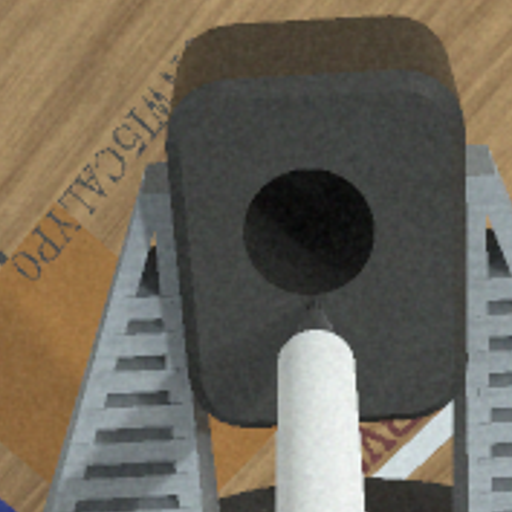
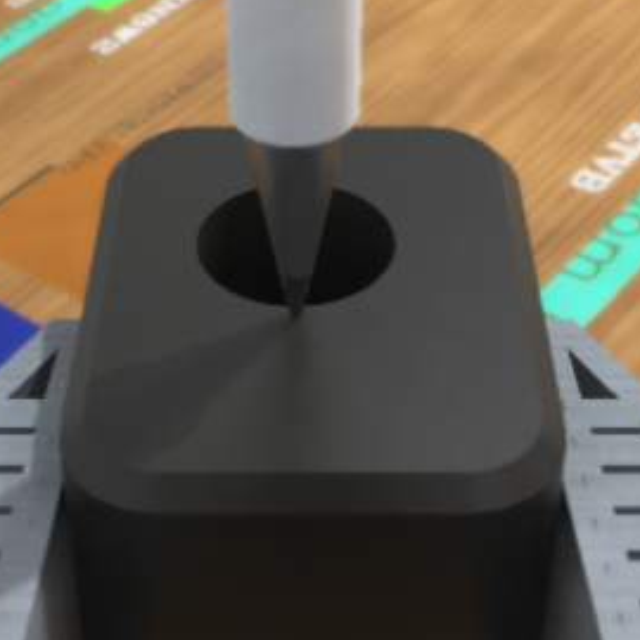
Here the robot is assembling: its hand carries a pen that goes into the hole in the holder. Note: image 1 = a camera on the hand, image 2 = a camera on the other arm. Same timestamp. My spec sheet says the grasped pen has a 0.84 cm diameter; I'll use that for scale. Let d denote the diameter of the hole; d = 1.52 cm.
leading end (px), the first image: [313, 302]
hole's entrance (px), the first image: [309, 233]
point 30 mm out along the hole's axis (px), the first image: [312, 340]
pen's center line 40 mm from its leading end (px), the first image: [318, 461]
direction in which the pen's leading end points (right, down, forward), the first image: [-0.02, -0.55, 0.83]
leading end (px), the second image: [296, 313]
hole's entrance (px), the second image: [295, 241]
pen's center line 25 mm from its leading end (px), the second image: [293, 9]
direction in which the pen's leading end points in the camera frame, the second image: [0.00, 0.83, 0.55]
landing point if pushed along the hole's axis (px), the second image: [296, 315]
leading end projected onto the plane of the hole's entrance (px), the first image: [313, 302]
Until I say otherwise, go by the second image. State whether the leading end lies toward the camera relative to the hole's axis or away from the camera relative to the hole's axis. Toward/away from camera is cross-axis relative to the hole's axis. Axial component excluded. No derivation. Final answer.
toward
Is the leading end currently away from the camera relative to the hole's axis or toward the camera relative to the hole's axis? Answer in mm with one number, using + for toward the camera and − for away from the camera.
8.5
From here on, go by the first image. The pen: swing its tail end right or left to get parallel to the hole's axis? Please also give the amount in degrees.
0.0 degrees
